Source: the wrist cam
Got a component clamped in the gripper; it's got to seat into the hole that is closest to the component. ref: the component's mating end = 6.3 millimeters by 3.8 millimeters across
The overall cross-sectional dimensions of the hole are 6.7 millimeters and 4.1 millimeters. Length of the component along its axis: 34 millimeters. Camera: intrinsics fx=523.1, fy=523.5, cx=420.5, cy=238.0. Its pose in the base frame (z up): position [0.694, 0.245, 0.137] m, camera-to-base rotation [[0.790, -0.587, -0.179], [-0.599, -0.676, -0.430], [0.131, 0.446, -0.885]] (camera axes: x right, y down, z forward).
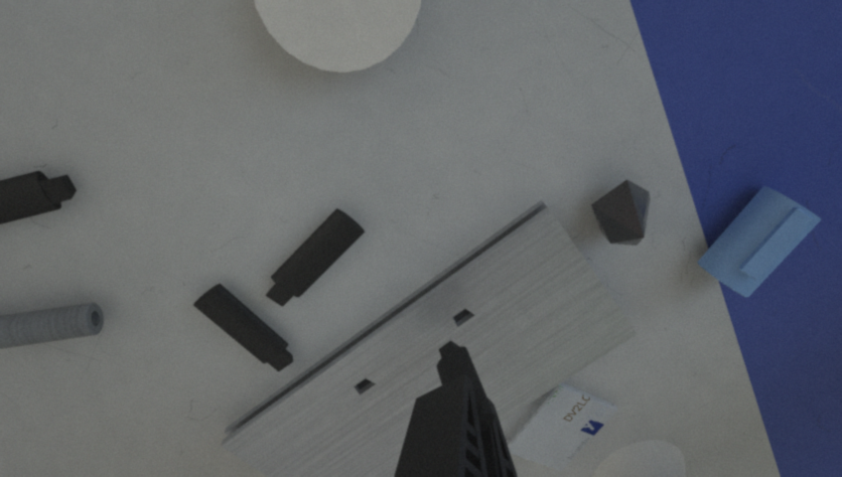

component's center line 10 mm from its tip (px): [455, 368]
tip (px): [448, 348]
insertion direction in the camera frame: [-0.13, -0.45, 0.89]
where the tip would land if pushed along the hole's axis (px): [444, 334]
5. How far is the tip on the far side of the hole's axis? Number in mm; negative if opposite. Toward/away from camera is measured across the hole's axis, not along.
4
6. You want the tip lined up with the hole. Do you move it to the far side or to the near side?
near side
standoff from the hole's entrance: 7 mm
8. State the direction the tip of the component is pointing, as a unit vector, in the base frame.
[-0.07, -0.05, -1.00]
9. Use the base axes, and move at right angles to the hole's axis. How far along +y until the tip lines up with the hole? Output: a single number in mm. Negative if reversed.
1
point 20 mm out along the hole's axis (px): [477, 359]
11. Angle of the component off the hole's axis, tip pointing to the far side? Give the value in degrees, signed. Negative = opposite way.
4
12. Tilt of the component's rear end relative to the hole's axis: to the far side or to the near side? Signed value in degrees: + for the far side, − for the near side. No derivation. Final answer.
-4
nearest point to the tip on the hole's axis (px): [467, 330]
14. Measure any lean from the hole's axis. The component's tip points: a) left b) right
a
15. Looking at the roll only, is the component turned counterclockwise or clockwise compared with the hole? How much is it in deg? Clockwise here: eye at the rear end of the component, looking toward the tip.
1° clockwise
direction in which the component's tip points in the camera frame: [-0.15, -0.37, 0.92]
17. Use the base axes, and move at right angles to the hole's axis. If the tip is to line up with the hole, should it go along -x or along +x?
+x
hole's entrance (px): [462, 317]
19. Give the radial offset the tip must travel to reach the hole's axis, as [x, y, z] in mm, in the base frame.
[8.0, 1.3, 0.0]
